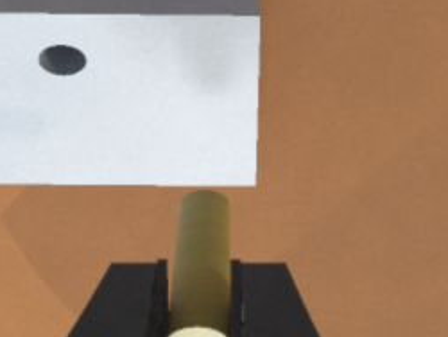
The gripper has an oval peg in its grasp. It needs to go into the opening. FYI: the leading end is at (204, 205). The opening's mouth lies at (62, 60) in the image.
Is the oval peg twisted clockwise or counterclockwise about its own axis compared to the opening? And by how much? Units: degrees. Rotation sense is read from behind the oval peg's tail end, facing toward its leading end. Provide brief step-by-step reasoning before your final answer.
Across its leading end, its midline runs from (179, 205) to (230, 205)
Matched to the opening, that would run from (179, 204) to (230, 205)
So it's rolled about 1° counterclockwise
Final answer: 1 deg counterclockwise

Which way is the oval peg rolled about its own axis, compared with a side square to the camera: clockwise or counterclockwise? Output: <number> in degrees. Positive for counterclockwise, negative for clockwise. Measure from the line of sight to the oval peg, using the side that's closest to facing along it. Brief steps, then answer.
Across its leading end, its midline runs from (179, 205) to (230, 205)
Square to the camera, that would run from (179, 203) to (230, 206)
So it's rolled about 3° counterclockwise
Final answer: 3

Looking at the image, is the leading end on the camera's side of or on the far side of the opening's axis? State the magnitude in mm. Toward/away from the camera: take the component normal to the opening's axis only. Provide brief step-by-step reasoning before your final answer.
Leading end at (204, 205), opening at (62, 60)
Gap along the axis ≈ 22.8 mm
Pushed straight in, it lands at (207, 137)
Its miss has a component of 49.5 px away from the camera
Scale that way ≈ 5.35 px/mm
Offset = 49.5 / 5.35 = 9.3 mm
Final answer: 9.3 mm to the far side

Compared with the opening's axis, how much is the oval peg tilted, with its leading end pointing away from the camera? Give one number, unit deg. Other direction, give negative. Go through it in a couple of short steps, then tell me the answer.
If it were straight, the oval peg would be seen about 31° from end-on
It's seen about 29° from end-on
Its tail end leans 31 - 29 = 2° towards the camera, so its leading end points away from the camera
Final answer: 2

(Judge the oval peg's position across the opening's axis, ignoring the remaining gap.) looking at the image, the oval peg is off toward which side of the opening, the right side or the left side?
the right side
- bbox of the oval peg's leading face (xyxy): [179, 189, 230, 220]
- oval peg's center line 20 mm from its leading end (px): (201, 278)
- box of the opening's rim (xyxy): [38, 44, 86, 75]
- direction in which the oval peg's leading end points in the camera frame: [0.01, -0.43, 0.90]
